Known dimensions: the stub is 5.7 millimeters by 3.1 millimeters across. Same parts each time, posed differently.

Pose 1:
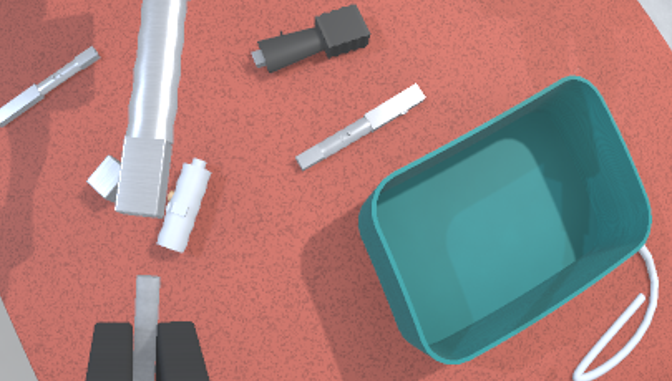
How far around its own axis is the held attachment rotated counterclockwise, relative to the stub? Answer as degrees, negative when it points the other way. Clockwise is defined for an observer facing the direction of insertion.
-1

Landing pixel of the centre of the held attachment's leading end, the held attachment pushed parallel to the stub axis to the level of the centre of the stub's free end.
(136, 278)

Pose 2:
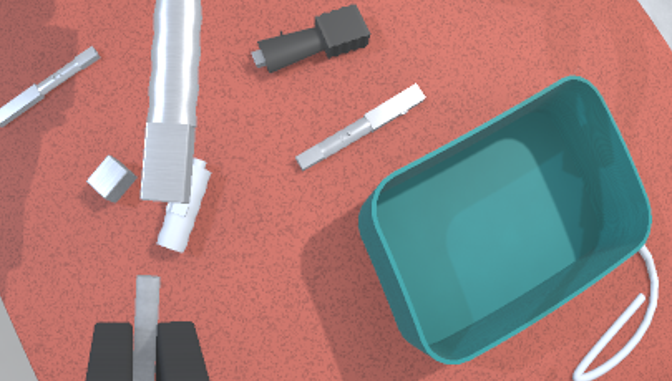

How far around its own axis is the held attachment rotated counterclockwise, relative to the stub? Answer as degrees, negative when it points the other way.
-3

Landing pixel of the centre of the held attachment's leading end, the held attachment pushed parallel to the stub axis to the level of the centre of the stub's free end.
(161, 281)

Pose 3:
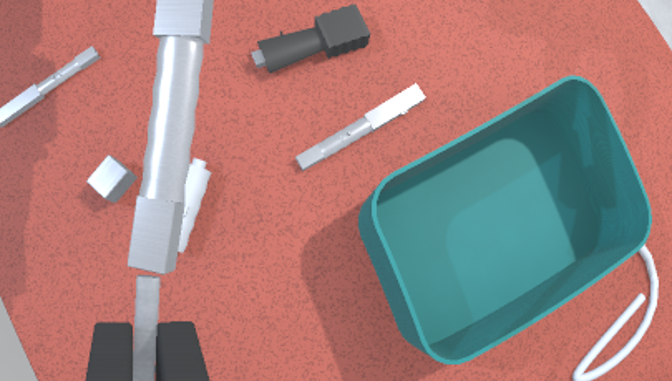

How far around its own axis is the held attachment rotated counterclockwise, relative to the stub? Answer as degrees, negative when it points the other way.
-11

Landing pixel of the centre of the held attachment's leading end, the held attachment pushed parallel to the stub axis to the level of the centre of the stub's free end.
(150, 274)

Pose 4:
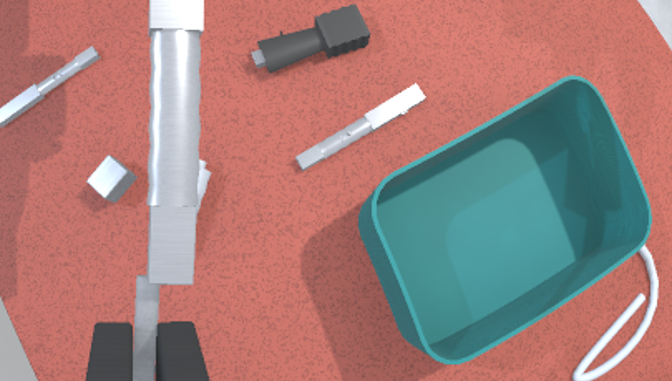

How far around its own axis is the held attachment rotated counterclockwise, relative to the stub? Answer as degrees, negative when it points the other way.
16

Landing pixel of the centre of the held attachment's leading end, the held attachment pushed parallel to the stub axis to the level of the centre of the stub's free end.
(169, 282)

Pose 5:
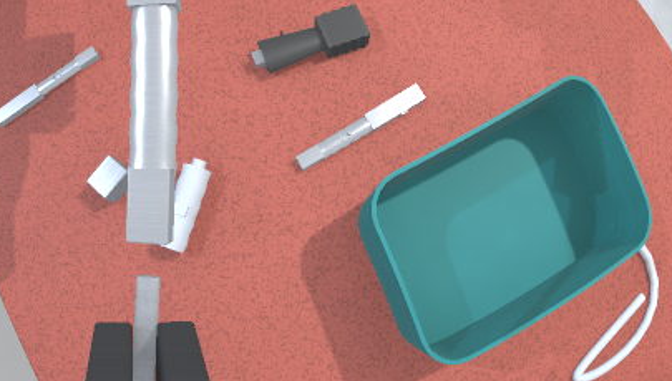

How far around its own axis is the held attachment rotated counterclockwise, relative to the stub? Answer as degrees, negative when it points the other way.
0

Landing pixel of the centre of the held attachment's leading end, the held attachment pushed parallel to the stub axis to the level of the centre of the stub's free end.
(148, 276)

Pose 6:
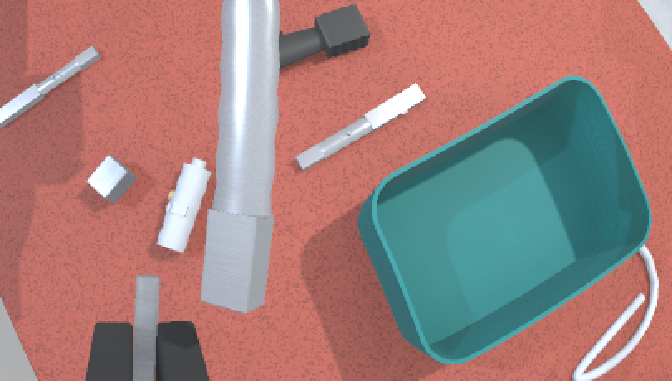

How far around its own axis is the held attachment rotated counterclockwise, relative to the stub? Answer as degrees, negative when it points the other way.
-27

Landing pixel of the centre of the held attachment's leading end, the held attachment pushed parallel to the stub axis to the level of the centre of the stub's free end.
(231, 306)
